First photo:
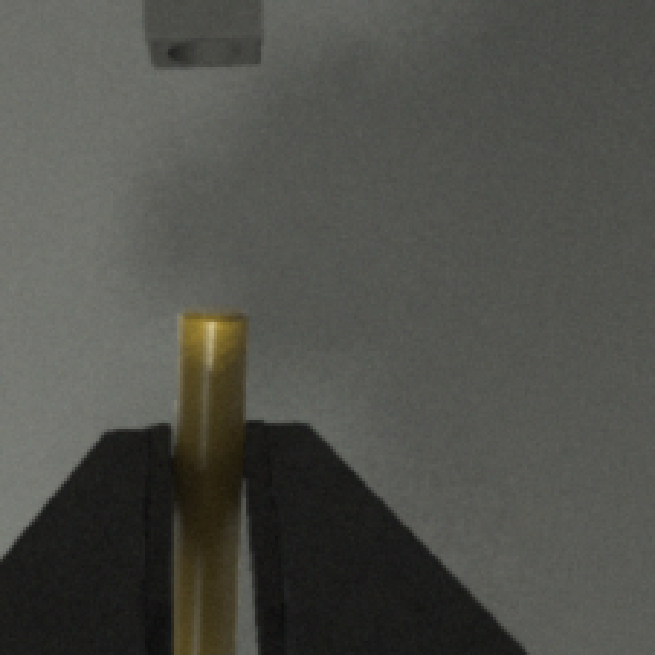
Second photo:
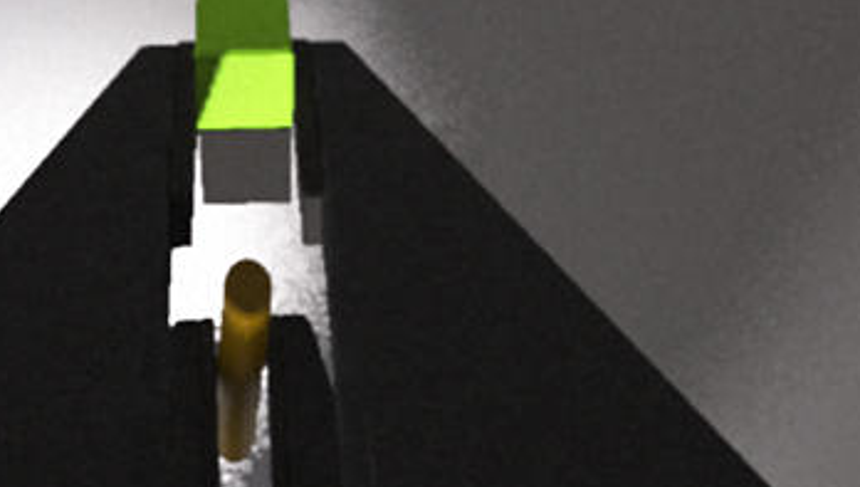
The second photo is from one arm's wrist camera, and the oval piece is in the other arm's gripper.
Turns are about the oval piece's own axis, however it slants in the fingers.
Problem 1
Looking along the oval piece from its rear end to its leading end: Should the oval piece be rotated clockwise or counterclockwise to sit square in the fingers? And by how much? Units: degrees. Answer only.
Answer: 0.3 degrees clockwise
